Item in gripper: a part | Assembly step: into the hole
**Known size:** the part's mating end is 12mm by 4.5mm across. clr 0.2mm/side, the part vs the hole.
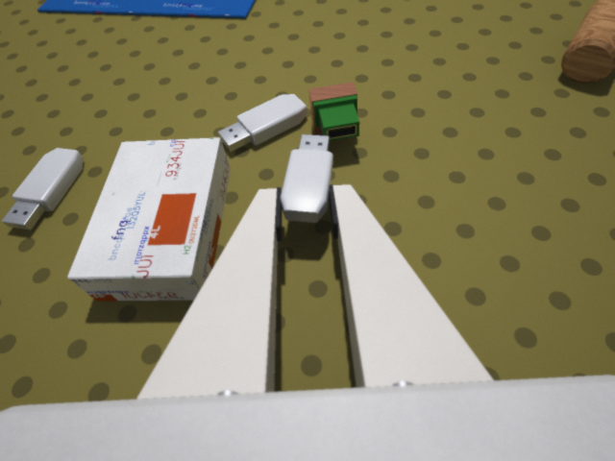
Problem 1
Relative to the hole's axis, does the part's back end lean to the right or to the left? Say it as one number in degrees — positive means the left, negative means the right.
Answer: +15
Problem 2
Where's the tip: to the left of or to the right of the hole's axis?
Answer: left
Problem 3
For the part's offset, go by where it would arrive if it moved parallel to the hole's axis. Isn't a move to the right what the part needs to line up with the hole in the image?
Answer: Yes
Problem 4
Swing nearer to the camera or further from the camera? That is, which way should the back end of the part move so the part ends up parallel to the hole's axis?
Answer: further
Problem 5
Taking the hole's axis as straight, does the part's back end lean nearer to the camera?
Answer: yes
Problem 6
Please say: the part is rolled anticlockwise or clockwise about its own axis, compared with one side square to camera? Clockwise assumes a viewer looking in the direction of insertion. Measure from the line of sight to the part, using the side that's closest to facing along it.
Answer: anticlockwise
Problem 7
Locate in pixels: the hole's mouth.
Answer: [341, 131]
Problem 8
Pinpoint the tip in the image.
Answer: [315, 139]
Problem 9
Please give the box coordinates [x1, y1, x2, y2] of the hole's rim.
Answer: [327, 125, 355, 138]
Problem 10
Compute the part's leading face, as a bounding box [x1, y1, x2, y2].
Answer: [301, 134, 329, 144]
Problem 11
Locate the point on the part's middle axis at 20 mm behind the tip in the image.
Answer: [309, 171]
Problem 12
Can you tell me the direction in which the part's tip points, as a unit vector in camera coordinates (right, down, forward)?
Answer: [0.13, -0.79, 0.60]
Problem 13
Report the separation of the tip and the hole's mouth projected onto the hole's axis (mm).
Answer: 1.9 mm
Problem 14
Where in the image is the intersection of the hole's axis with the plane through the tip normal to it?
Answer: [342, 134]
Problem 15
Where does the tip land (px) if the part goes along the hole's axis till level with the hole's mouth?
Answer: [314, 136]
